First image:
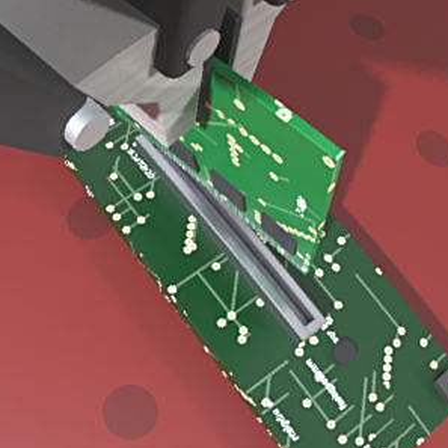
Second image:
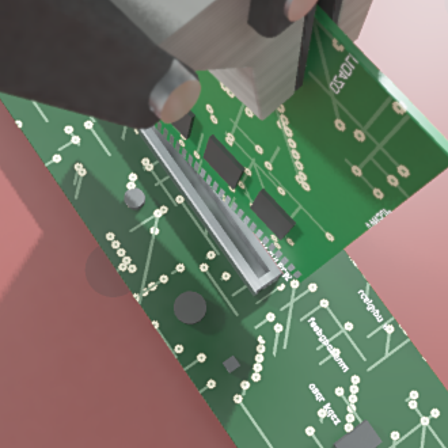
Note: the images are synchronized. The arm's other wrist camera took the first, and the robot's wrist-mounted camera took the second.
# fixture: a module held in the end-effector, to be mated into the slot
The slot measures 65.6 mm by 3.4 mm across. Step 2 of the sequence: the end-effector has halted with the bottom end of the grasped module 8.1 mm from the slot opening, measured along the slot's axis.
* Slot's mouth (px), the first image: (226, 220)
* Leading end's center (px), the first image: (207, 184)
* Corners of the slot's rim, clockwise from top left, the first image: (146, 137), (156, 131), (315, 319), (304, 327)
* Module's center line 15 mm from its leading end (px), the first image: (198, 157)
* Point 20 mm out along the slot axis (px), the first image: (231, 181)
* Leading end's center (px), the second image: (203, 175)
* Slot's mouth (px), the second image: (184, 162)
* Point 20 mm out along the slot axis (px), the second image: (179, 126)
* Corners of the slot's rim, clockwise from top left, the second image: (101, 58), (113, 51), (270, 270), (258, 279)
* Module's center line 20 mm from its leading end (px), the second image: (218, 129)
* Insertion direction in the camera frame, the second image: [-0.07, 0.16, 0.98]
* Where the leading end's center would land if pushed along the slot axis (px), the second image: (204, 186)
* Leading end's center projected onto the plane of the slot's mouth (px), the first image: (206, 200)
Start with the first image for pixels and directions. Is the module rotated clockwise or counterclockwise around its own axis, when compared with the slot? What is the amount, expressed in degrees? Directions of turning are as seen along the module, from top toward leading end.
8 degrees counterclockwise
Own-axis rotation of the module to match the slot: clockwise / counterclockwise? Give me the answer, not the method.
Clockwise
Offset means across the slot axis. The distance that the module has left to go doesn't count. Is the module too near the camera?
No
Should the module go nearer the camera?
Yes
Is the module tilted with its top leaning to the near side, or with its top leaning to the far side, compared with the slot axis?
Near side
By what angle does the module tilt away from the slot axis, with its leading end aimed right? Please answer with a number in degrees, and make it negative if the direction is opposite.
8
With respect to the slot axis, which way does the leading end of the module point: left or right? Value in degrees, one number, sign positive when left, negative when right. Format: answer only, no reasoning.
-8
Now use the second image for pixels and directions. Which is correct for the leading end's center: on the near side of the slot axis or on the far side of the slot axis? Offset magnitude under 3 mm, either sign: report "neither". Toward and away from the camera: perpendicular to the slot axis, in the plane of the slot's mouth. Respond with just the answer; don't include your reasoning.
Near side
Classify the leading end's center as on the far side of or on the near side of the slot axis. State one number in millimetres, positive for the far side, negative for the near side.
-6
